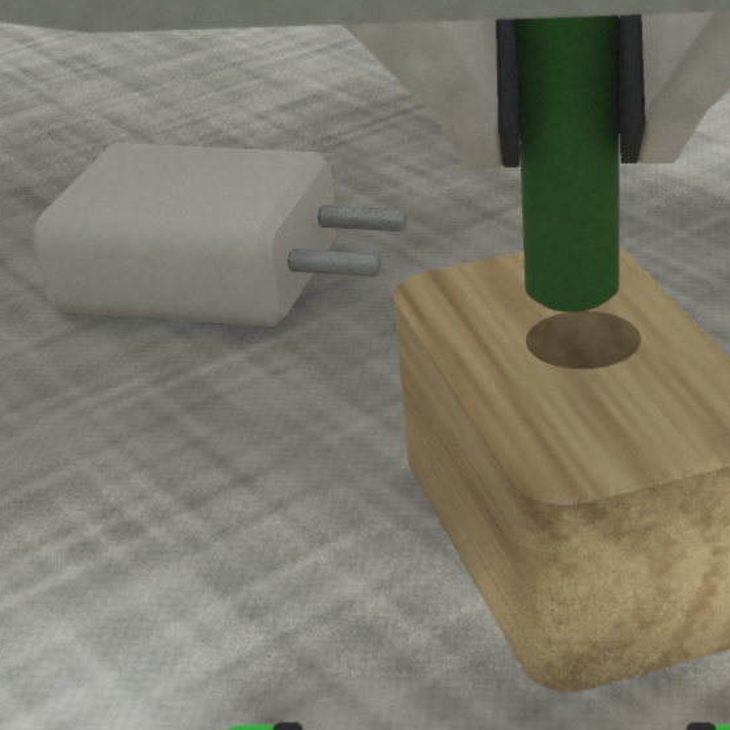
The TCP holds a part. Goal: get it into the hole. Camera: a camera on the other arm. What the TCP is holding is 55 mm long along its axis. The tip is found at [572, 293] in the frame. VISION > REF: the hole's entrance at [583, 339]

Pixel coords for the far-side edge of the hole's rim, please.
[582, 311]

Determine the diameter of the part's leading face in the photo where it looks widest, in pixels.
76 px

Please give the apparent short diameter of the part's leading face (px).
36 px

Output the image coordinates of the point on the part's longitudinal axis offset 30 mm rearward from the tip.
[568, 88]

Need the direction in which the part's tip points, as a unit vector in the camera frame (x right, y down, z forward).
[0.04, 0.85, 0.52]

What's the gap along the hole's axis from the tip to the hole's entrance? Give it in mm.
10 mm

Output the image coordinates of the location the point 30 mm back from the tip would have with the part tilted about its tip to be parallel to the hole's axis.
[568, 88]

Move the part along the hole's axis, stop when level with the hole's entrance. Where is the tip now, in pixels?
[573, 357]

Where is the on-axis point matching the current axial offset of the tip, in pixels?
[582, 275]

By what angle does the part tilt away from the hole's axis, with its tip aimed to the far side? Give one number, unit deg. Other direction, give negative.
0

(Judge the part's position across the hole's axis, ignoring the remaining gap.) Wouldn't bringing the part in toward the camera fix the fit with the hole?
No

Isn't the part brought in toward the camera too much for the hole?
Yes
